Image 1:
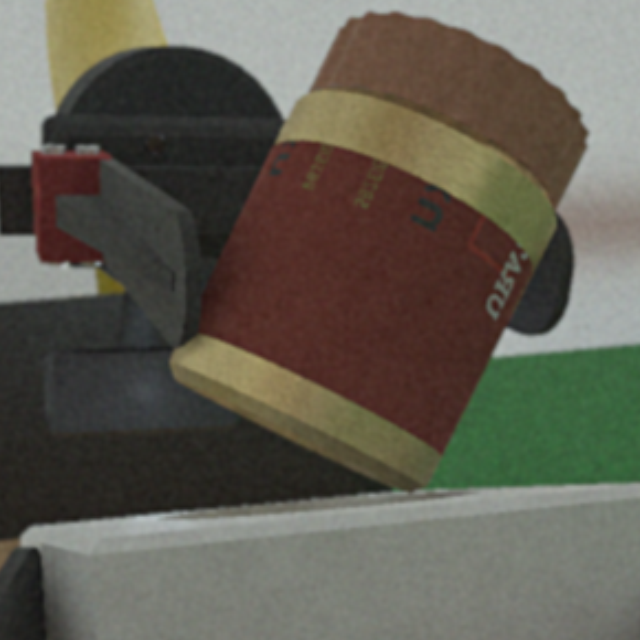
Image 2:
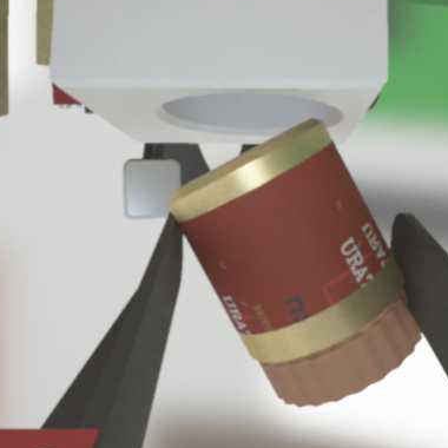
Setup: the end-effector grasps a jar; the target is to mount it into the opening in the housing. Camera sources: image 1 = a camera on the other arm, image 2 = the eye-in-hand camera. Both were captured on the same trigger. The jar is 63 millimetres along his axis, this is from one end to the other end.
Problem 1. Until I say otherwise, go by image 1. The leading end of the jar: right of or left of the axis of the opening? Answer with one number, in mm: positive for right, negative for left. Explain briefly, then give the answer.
Leading end at [291, 436], opening at [317, 504]
Gap along the axis ≈ 11.7 mm
Pushed straight in, it lands at [297, 505]
Its miss has a component of 20.2 px left
Scale that way ≈ 6.05 px/mm
Offset = 20.2 / 6.05 = 3.3 mm
Answer: -3.3

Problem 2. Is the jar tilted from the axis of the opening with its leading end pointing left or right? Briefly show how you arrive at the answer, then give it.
Leading end at [291, 436]
50 mm back along its center line: [425, 165]
If it were straight, that would be at [266, 137]
The difference has a component of 156.3 px right
At about 6.05 px/mm, that's 156.3 / 6.05 = 25.8 mm
Its rear end leans asin(25.8 / 50) = 31° that way, so its leading end points left
Answer: left

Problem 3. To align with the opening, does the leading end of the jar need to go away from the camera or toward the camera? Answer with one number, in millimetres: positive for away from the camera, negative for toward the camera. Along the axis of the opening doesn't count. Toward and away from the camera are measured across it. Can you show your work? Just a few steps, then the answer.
Image 1: leading end at [291, 436], opening at [317, 504]
Image 2: leading end at [240, 155], opening at [248, 117]
Let g be the gap along the axis, d the offset away from image 1's camera, and s the offset to the right in image 1
s ≈ -3.3 mm
In image 1 it looks 11.8 mm out along the axis: 1.0 g + 0.03 d = 11.8
In image 2 it looks -1.9 mm across the axis (right is positive): 0.31 d + 0.95 s = -1.9
Solving: g = 11.7 mm, d = 4.0 mm
Answer: -4.0
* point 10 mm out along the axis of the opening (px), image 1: [312, 443]
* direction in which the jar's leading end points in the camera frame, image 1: [-0.44, 0.90, 0.04]
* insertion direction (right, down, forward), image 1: [0.09, 1.00, 0.01]
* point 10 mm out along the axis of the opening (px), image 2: [248, 152]
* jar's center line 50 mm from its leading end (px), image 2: [325, 314]
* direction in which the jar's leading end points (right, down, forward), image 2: [-0.47, -0.88, -0.06]
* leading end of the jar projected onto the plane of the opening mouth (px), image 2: [242, 113]
